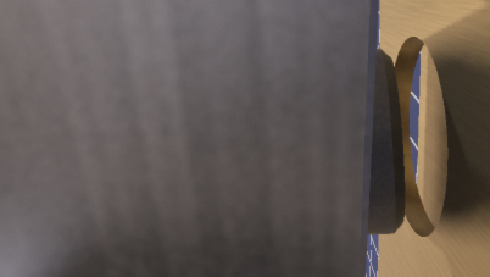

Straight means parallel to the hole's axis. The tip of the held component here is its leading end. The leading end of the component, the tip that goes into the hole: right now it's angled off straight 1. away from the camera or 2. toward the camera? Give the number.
2
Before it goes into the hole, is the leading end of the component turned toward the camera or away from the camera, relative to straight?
toward
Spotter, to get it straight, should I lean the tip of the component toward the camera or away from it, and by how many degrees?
Away from the camera, 10°
